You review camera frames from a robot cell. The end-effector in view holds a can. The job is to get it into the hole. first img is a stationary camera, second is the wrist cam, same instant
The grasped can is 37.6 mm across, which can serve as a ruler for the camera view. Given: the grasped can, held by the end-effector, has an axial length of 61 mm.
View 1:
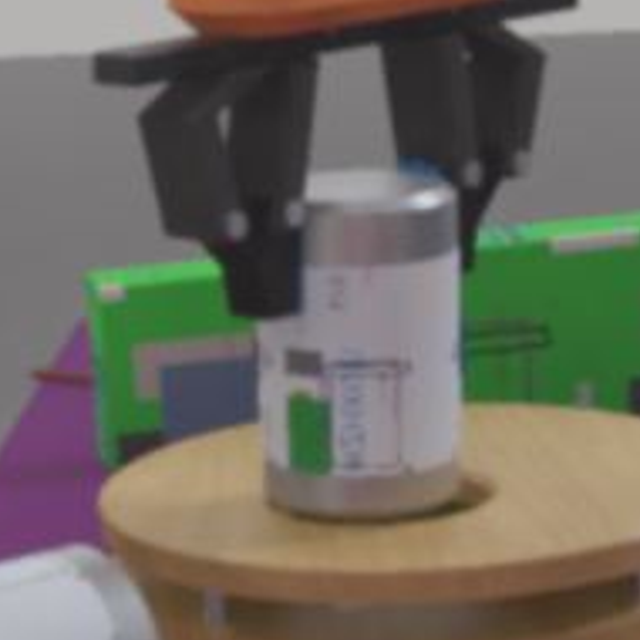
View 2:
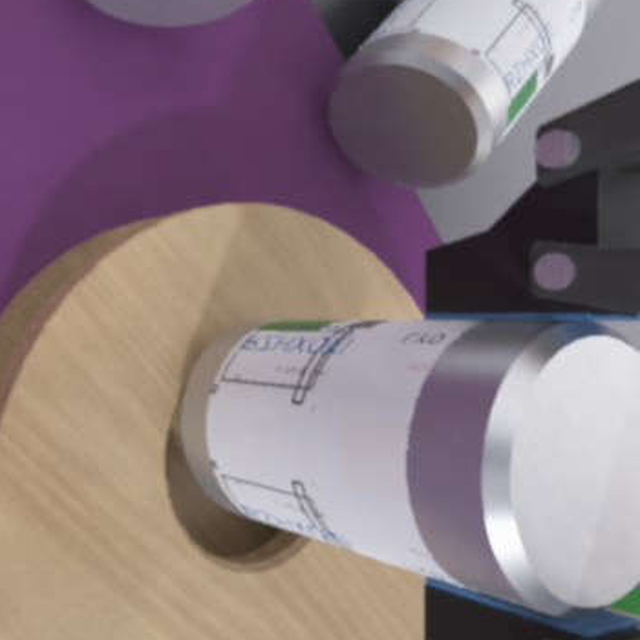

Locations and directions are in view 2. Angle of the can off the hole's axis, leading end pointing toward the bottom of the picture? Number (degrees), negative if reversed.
-2
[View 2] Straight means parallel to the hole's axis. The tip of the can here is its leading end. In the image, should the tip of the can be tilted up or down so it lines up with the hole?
down
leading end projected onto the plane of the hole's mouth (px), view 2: [247, 415]
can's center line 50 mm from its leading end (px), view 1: [356, 242]
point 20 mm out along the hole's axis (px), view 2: [340, 471]
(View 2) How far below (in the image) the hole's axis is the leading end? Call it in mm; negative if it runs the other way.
-8
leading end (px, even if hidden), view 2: [254, 416]
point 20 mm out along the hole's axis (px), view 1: [375, 394]
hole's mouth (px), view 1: [380, 493]
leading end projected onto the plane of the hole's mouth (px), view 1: [361, 504]
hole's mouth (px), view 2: [257, 456]
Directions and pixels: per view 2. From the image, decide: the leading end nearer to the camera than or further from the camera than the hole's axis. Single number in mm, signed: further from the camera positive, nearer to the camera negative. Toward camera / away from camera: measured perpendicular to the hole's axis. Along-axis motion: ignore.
-4
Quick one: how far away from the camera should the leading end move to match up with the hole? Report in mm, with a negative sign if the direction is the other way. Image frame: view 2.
4
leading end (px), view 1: [361, 496]
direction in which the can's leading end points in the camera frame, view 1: [0.06, 0.97, 0.22]
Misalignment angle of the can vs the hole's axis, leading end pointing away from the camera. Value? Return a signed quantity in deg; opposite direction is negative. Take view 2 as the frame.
1
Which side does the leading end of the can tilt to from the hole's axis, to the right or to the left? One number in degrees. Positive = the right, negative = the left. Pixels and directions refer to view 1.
-2
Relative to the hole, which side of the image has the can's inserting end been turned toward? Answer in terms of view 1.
Left
